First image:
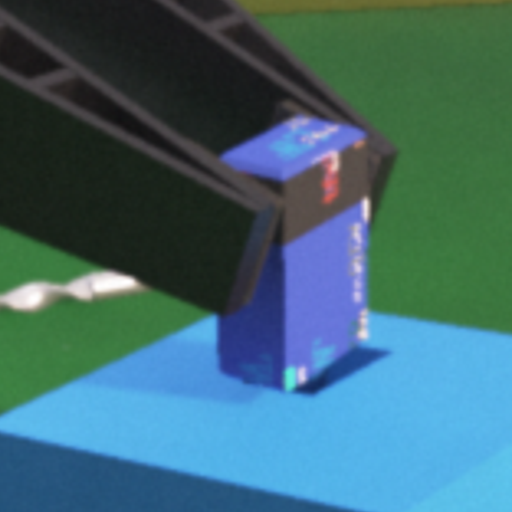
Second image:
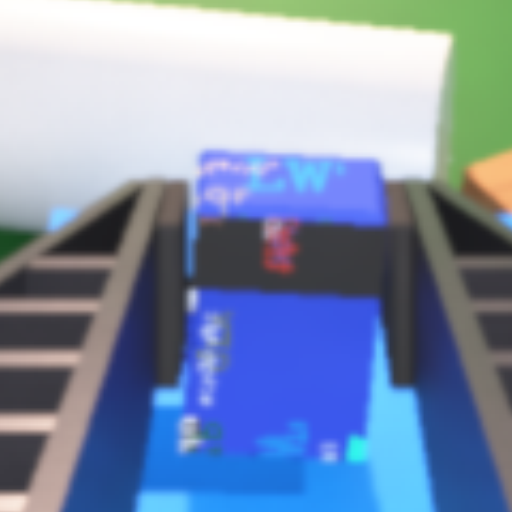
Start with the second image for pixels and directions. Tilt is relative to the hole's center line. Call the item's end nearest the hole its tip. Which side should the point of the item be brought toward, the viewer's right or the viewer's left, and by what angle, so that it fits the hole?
The viewer's right, 4.0°
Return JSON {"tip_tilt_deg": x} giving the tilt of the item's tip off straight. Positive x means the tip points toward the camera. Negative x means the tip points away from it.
{"tip_tilt_deg": 5.4}
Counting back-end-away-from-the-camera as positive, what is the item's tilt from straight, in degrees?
5.4 degrees
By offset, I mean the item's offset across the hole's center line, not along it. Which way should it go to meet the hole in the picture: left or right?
Left
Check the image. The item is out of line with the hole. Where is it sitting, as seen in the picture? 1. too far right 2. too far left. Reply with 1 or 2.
1
